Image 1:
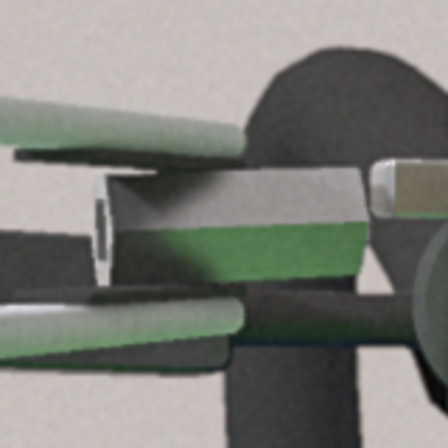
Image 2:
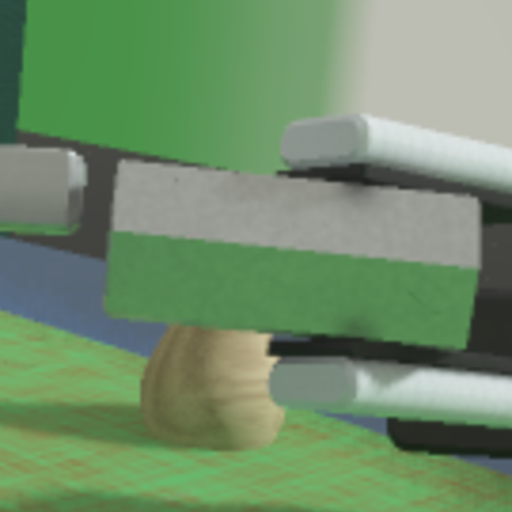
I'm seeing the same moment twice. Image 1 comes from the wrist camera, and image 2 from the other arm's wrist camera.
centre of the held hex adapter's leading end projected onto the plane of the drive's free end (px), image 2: [78, 237]
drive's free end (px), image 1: [377, 188]
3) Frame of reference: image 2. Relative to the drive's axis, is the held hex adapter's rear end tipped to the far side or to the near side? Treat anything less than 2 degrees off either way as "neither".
neither
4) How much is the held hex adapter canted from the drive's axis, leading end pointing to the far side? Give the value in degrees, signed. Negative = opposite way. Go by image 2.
0.3
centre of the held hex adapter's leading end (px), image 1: [351, 221]
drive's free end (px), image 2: [82, 193]
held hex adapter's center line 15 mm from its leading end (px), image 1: [222, 225]
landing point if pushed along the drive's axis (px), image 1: [373, 221]
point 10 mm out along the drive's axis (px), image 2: [206, 201]
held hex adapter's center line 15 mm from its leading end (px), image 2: [299, 259]
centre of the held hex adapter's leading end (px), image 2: [111, 239]
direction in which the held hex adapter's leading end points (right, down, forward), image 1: [0.93, -0.04, 0.37]
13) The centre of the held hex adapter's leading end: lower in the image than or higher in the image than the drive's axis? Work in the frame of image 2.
lower
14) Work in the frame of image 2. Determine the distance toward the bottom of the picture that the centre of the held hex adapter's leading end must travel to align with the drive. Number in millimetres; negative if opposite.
-3.5
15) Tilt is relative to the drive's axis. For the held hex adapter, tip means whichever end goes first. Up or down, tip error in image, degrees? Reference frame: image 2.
Up 2.5°
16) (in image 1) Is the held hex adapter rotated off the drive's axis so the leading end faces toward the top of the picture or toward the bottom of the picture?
up
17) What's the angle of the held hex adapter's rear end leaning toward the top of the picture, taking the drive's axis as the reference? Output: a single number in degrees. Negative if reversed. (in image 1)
-2.5
